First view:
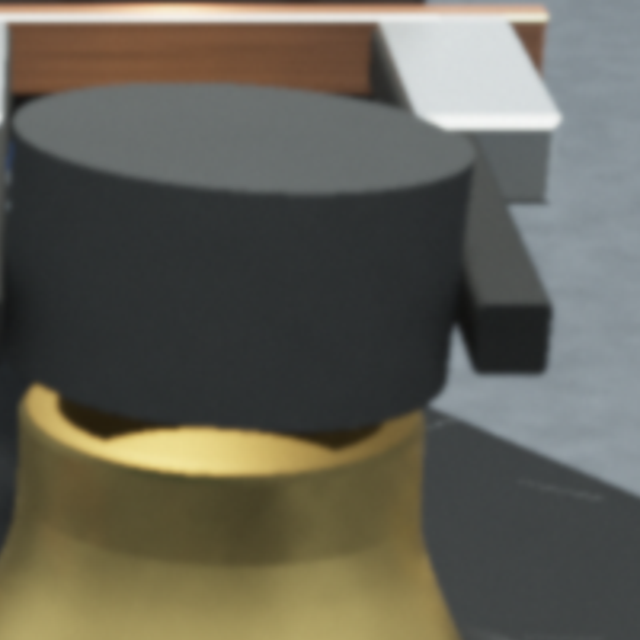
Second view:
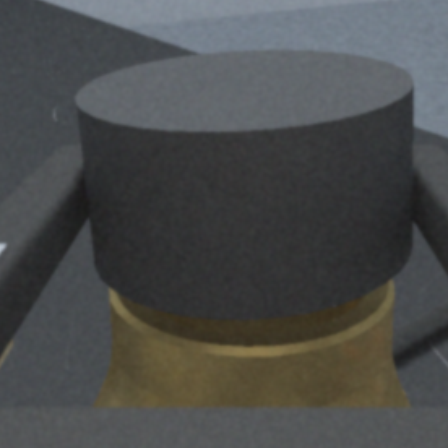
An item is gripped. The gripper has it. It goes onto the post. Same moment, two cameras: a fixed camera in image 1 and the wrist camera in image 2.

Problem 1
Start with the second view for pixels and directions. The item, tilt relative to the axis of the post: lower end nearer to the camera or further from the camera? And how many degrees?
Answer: 0°
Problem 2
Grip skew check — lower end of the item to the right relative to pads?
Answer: Yes
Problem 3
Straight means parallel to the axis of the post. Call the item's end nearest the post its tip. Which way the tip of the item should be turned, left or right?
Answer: It should be turned to the left.
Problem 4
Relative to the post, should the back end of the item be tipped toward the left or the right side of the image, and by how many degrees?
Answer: Toward the right side, 3 degrees
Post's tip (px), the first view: (220, 405)
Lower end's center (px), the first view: (220, 357)
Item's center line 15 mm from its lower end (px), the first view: (231, 241)
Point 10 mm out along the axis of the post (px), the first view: (222, 328)
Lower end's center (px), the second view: (252, 242)
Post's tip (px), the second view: (251, 275)
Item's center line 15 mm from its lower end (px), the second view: (248, 160)
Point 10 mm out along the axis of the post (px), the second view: (251, 222)
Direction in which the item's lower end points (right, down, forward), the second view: [0.05, 0.96, 0.29]
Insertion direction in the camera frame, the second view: [0.00, 0.96, 0.29]
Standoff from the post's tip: 6.3 mm
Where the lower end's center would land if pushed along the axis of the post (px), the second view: (252, 275)
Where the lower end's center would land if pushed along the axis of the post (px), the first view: (218, 405)
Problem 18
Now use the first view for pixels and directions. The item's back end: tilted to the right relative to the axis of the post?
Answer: Yes
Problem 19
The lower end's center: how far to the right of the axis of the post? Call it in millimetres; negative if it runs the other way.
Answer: -0.1
